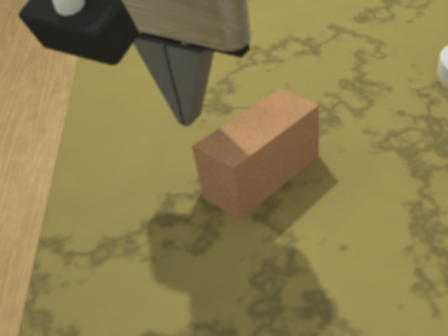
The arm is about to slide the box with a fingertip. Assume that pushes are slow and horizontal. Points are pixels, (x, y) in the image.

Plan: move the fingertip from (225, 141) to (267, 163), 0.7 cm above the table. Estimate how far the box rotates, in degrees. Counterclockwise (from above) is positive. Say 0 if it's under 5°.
-27
